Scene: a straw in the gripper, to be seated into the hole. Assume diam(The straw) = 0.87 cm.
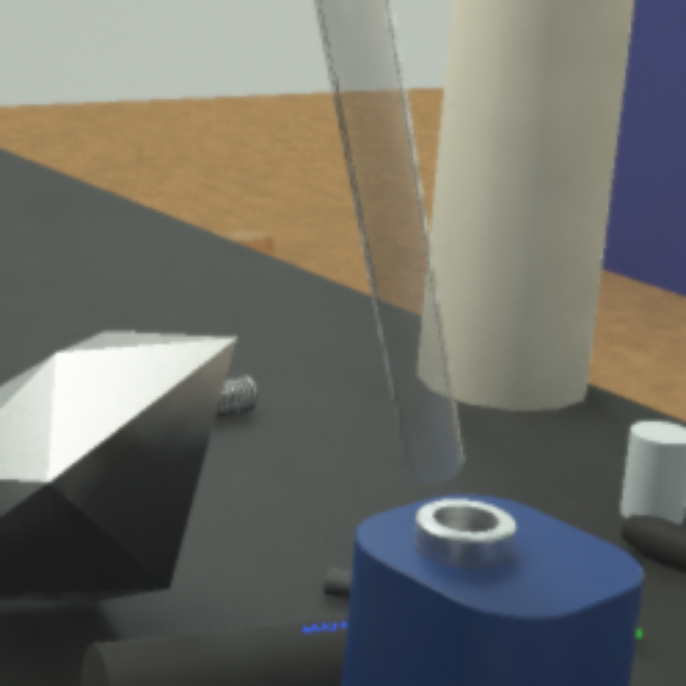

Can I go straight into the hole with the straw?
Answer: Not yet. Swing the straw's tail end 9° to the right and 32° further from the camera, pivoting on its tip. Shift the straw 5.6 mm to the right and 4.2 mm further from the camera. Then guide it straight in.
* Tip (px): (434, 460)
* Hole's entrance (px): (466, 518)
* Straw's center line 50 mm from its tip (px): (391, 214)
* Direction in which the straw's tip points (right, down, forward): [0.13, 0.72, 0.68]
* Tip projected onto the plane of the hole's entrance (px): (427, 525)
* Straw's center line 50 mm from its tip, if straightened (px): (467, 123)
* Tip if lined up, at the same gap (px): (473, 454)
